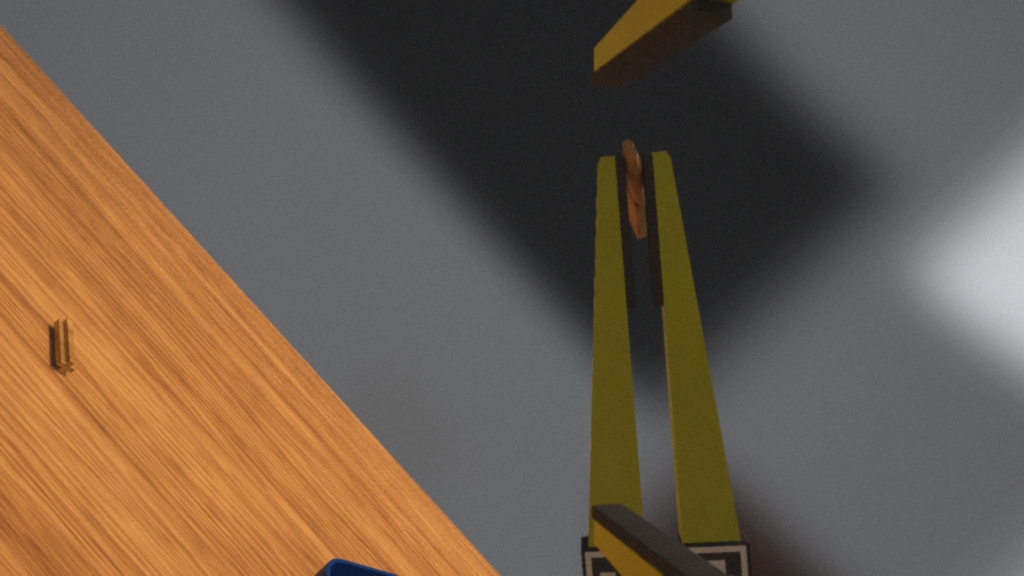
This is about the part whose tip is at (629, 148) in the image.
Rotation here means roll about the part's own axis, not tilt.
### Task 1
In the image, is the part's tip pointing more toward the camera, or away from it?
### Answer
toward
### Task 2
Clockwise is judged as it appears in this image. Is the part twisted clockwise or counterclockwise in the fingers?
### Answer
counterclockwise
